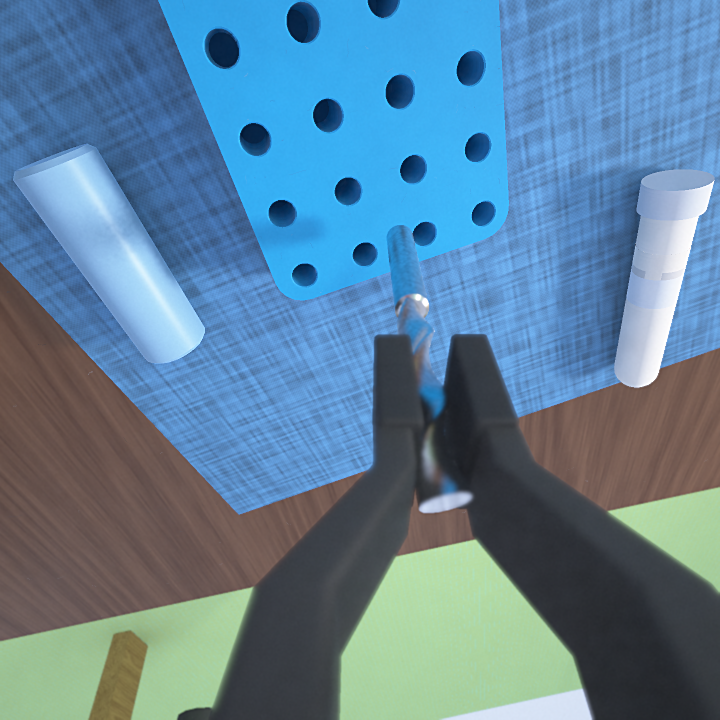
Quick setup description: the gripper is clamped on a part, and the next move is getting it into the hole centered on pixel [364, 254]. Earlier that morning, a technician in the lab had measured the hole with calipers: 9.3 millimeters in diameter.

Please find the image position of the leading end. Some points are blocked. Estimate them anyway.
x=399, y=236
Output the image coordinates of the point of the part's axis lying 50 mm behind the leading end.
x=413, y=320
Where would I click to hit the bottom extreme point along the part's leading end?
x=398, y=246
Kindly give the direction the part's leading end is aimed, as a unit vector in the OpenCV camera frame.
[0.00, -0.63, 0.77]
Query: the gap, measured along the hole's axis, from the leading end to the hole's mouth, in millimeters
16 mm
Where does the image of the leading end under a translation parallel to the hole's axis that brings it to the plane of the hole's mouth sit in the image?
x=386, y=222
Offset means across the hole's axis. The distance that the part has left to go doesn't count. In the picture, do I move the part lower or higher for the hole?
Move it lower in the picture.
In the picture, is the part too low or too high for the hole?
It's too high in the picture.
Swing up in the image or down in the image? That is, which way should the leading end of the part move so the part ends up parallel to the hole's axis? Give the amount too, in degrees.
down, 5°
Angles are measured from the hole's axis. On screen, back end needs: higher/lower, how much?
Higher, 5°
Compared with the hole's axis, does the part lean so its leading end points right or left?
right
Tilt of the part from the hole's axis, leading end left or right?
right
